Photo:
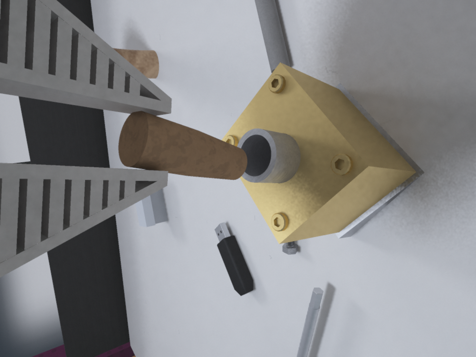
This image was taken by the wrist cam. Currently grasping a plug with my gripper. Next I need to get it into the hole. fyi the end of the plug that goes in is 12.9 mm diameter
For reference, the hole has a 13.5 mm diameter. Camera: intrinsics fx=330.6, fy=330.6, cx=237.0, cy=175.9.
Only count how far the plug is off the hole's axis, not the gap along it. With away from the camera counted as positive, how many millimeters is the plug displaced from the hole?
2 mm
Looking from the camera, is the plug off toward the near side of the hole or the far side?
Far side
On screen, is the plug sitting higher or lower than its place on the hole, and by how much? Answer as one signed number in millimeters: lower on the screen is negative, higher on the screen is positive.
-3 mm
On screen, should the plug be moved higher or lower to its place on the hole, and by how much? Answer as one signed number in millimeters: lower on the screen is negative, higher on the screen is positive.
+3 mm
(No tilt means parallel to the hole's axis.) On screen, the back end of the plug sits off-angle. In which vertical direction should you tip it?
Down
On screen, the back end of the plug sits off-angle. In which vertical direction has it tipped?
Up
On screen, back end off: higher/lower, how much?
Higher, 7°
